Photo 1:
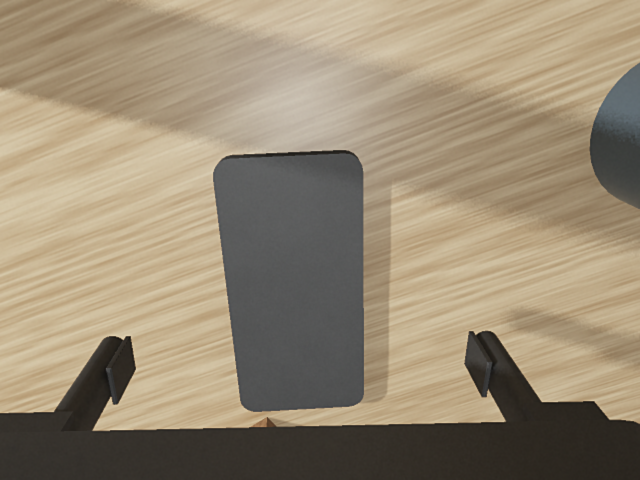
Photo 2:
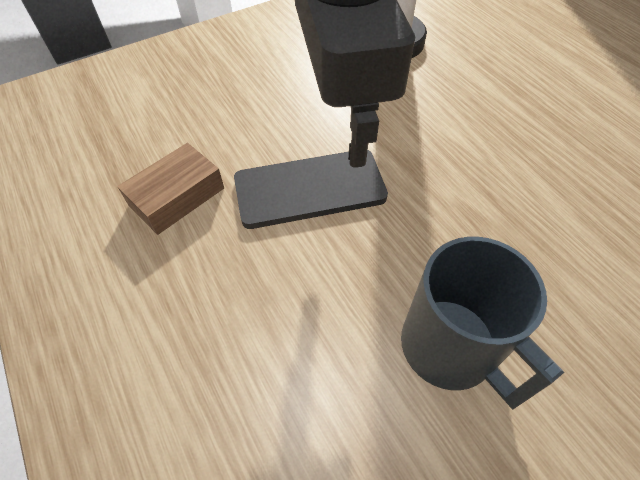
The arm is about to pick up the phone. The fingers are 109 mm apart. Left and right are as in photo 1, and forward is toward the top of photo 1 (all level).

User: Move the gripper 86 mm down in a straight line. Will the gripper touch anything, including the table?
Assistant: No
